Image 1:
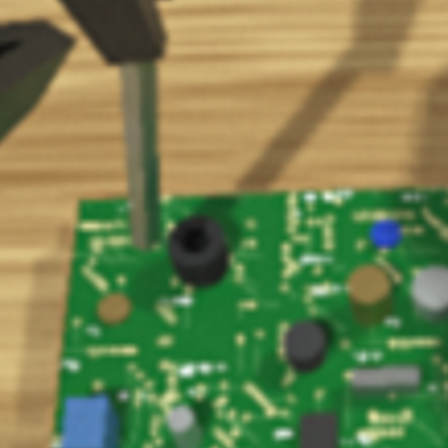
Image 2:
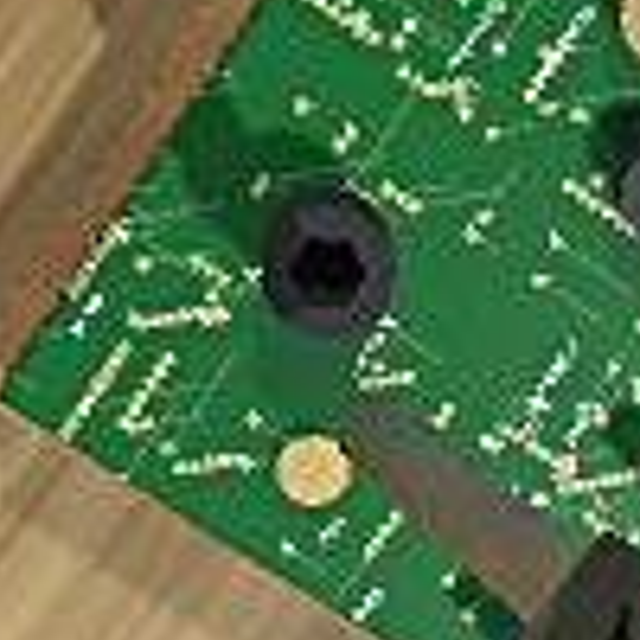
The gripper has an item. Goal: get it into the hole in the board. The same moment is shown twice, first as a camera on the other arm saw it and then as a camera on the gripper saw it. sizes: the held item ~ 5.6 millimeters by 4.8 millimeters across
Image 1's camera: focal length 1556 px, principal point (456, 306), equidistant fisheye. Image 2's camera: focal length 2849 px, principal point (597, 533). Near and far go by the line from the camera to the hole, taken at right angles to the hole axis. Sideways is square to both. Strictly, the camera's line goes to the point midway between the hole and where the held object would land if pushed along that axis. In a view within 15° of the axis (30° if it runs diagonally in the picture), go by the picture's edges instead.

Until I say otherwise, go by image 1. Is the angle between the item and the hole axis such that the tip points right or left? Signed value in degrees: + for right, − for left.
-7.6
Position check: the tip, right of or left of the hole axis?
Left
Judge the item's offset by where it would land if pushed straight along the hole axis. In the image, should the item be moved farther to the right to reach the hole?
Yes
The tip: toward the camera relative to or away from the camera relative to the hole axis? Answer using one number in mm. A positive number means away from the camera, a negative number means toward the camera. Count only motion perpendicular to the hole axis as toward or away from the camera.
-5
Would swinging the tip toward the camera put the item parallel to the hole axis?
Yes
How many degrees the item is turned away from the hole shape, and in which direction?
23.7° clockwise
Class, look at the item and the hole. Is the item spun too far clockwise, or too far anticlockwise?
clockwise
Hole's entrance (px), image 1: (194, 240)
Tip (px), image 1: (146, 237)
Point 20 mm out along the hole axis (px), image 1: (173, 173)
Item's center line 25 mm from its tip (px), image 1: (142, 163)
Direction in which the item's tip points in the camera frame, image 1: [-0.16, 0.38, 0.91]
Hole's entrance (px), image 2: (327, 273)
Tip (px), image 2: (372, 429)
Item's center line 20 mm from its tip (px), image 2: (440, 486)
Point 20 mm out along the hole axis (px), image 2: (330, 339)
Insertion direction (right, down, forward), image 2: [-0.10, -0.31, 0.95]
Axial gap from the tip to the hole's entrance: 13 mm
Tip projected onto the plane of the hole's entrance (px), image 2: (368, 382)
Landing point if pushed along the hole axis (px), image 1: (161, 278)
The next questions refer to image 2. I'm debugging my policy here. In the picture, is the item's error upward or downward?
Downward
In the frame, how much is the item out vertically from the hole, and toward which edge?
8 mm, toward the bottom edge
